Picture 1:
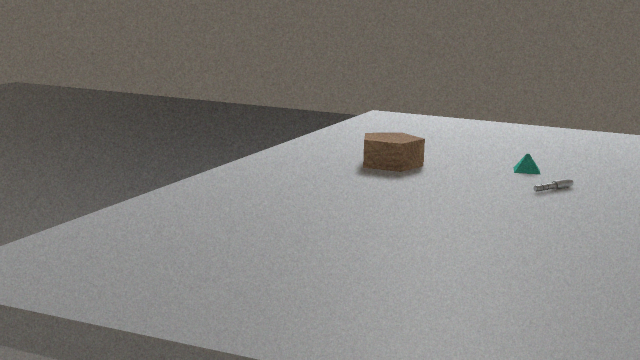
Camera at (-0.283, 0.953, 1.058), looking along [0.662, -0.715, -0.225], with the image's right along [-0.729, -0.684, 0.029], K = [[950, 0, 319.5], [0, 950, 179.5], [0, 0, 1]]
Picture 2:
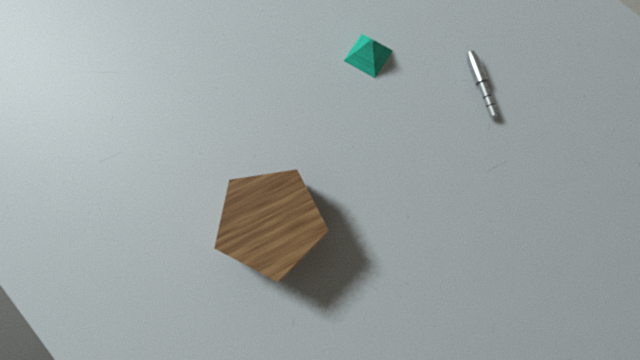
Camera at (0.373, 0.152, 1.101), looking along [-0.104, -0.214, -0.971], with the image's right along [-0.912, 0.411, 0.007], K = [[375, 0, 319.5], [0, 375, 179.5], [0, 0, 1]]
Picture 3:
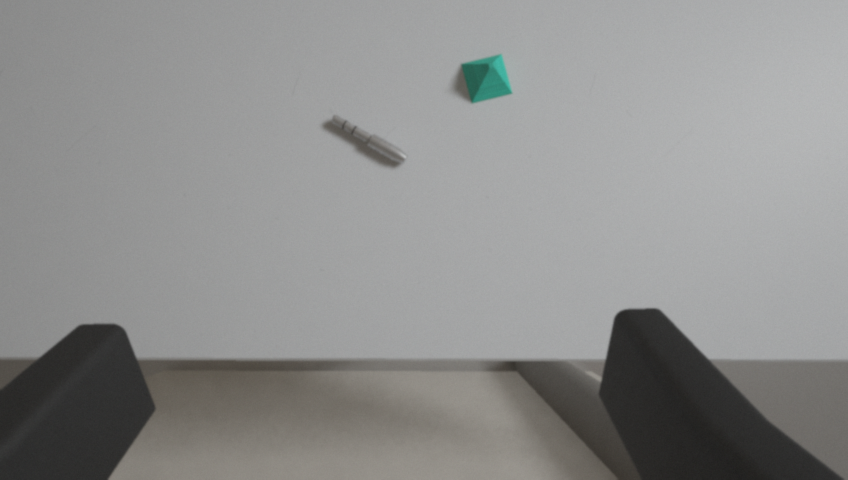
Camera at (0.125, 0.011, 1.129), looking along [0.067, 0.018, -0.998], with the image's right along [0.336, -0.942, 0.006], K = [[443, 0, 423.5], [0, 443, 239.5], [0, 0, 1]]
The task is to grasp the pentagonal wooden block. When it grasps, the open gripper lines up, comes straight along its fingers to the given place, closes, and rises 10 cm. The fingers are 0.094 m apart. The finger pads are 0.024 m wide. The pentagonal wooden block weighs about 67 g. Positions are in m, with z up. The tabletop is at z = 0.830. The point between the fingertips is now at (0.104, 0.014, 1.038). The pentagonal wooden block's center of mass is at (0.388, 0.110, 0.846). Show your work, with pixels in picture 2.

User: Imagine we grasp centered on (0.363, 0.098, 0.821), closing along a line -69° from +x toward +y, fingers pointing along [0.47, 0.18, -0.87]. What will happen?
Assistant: Open fingertips: (258, 157) and (346, 243)
Their height above the table: -0.009 m
Way in: a finger hits the table at (272, 136).
Answer: A finger hits the table on the way in.
